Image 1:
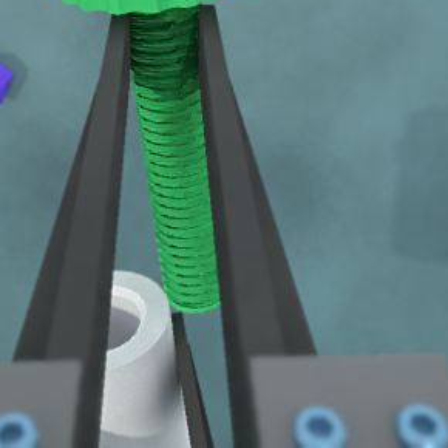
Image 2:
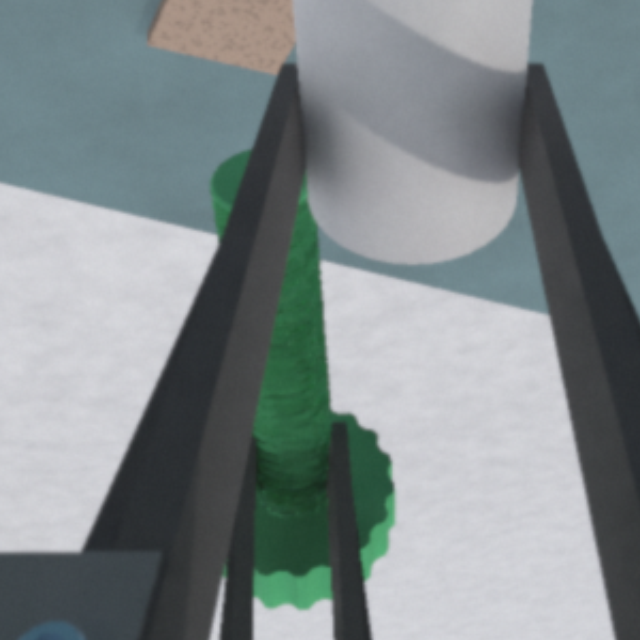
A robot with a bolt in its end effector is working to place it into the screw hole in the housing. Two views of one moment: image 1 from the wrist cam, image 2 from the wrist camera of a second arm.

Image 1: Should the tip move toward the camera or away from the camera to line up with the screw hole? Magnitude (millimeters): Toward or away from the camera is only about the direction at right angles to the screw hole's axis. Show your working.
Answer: Image 1: tip at [198, 290], screw hole at [102, 317]
Image 2: tip at [261, 177], screw hole at [412, 189]
Let g be the gap along the axis, d the offset away from image 1's camera, and s the offset to the right in image 1
s ≈ 22.6 mm
In image 1 it looks 0.4 mm out along the axis: 0.74 g + 0.67 d - 0.06 s = 0.4
In image 2 it looks -1.8 mm out along the axis: 0.75 g - 0.66 d - 0.02 s = -1.8
Solving: g = 0.3 mm, d = 2.3 mm
Answer: 2.3 mm toward
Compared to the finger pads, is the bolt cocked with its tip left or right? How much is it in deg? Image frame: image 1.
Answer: 7 degrees right
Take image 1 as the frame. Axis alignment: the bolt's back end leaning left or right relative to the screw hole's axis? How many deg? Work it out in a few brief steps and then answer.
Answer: Tip at [198, 290]
50 mm back along its center line: [173, 101]
If it were straight, that would be at [173, 101]
The difference has a component of 0.0 px right
At about 4.83 px/mm, that's 0.0 / 4.83 = 0.0 mm
Its back end leans asin(0.0 / 50) = 0° that way
Answer: 0 degrees
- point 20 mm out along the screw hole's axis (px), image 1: [88, 246]
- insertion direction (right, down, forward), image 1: [0.11, 0.91, 0.40]
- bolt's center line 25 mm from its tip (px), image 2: [274, 294]
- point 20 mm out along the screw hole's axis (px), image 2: [412, 285]
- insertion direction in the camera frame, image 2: [0.00, -0.80, -0.60]
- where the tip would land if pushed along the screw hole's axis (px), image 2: [261, 176]
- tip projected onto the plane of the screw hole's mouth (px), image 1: [198, 290]
